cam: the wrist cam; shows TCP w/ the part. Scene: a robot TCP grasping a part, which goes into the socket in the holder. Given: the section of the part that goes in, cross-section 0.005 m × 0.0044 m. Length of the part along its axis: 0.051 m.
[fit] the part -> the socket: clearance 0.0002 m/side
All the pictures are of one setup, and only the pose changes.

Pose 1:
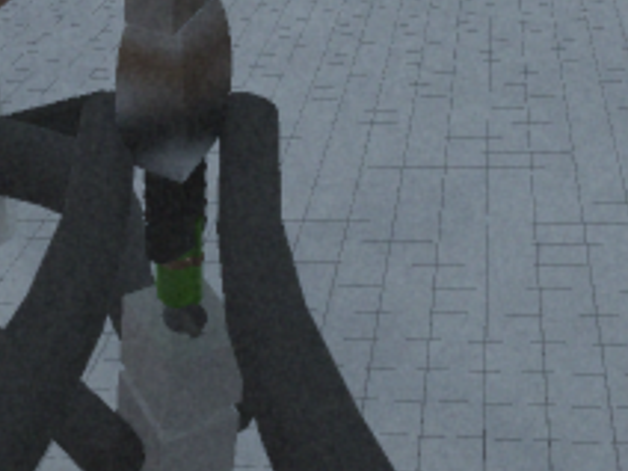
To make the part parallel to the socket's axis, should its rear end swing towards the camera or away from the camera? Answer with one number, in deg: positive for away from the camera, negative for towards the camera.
0

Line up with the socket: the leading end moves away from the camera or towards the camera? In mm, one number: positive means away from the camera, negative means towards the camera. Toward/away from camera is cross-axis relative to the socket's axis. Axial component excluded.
-1.6
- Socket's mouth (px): (184, 316)

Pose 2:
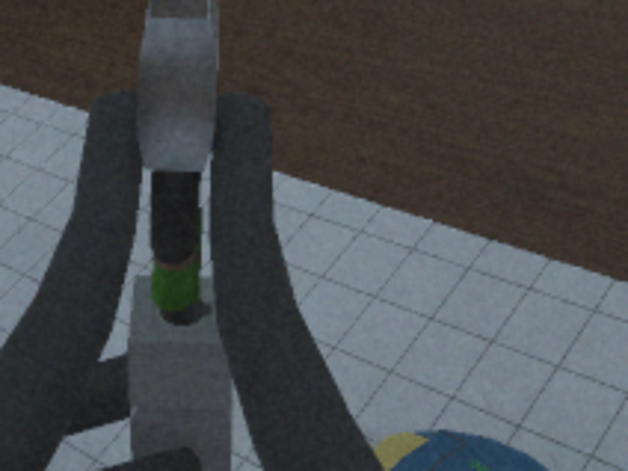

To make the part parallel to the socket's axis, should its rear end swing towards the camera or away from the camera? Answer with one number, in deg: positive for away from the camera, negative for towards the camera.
-4

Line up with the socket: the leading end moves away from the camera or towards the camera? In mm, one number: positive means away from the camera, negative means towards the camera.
-1.3
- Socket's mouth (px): (182, 308)

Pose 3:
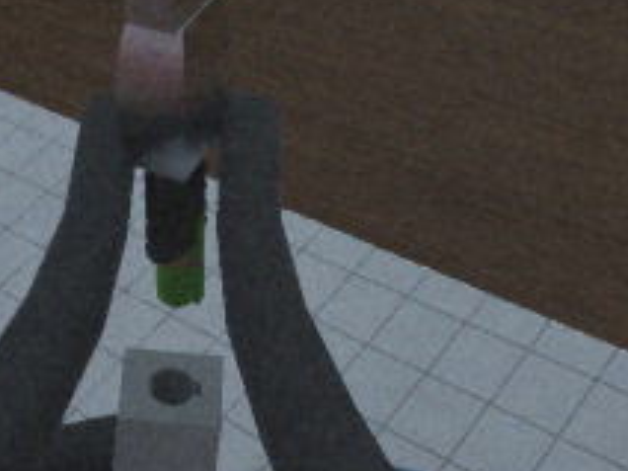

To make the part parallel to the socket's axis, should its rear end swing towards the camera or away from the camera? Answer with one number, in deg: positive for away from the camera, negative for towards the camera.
-1

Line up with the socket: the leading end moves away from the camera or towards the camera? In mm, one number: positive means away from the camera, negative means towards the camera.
-6.0
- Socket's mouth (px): (171, 386)

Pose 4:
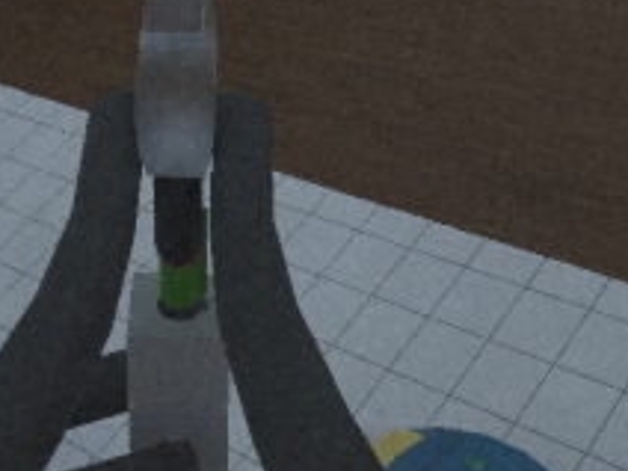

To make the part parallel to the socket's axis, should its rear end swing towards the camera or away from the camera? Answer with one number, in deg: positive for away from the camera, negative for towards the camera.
0

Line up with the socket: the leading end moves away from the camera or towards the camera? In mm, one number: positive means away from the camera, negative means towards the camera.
0.0
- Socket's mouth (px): (179, 304)

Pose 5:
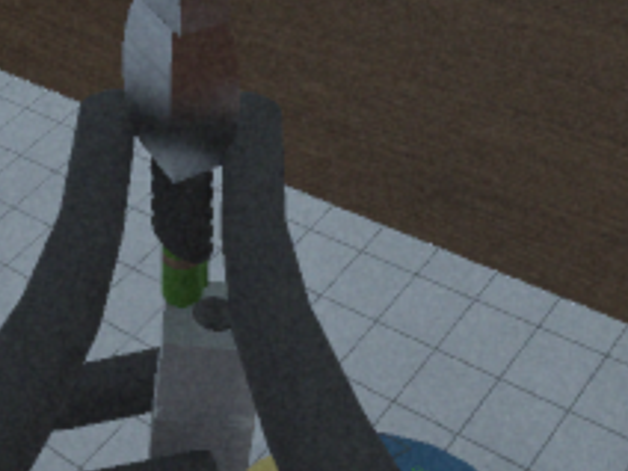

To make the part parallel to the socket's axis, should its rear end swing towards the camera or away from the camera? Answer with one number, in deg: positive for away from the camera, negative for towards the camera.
0

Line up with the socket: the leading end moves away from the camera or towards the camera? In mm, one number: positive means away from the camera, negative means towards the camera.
-1.8
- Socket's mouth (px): (215, 313)
